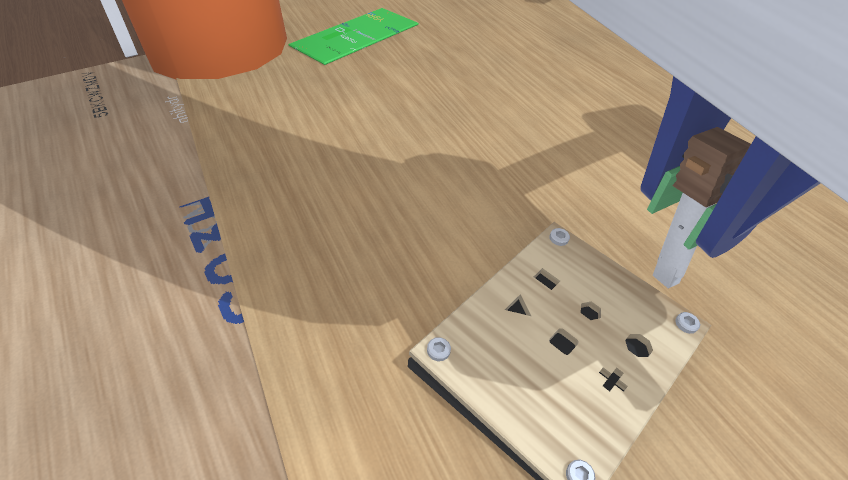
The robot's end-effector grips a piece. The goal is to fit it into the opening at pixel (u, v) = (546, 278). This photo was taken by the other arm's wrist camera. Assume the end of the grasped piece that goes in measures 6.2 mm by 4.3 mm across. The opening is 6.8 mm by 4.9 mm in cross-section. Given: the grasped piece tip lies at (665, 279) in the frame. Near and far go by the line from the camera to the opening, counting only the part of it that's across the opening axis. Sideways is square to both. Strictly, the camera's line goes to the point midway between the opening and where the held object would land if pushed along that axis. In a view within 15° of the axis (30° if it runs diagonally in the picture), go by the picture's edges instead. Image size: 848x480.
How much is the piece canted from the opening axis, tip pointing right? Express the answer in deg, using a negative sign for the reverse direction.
10
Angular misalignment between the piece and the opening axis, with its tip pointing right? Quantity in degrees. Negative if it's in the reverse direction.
10
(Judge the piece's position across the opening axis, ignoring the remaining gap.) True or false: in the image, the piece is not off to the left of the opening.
True
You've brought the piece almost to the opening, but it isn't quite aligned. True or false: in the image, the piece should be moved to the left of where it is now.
True
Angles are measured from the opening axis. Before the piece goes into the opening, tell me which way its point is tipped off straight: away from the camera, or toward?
Toward
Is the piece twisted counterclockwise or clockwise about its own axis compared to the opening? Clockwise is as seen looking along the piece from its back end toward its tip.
clockwise
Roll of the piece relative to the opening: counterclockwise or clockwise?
clockwise
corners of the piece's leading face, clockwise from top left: (652, 275), (663, 270), (679, 283), (668, 289)
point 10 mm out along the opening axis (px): (555, 258)
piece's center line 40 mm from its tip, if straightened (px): (739, 180)
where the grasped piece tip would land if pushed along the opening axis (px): (659, 287)
